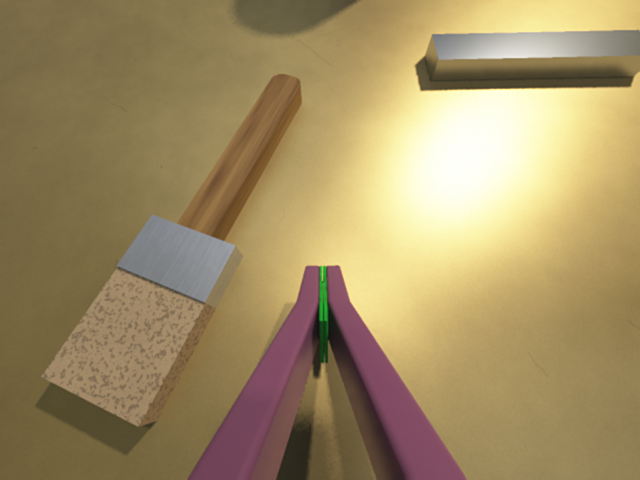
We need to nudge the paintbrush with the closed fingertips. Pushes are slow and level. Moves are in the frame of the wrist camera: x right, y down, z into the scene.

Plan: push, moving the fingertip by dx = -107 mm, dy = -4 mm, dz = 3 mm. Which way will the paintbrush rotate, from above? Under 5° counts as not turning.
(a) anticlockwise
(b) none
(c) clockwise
c

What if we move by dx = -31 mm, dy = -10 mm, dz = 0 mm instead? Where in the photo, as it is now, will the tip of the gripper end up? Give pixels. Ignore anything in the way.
(248, 260)

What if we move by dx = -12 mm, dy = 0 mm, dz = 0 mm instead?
(294, 283)

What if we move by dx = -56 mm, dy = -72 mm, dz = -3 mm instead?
(186, 108)

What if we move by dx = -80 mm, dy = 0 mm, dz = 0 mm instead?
(133, 283)

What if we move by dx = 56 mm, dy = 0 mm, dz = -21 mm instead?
(485, 293)
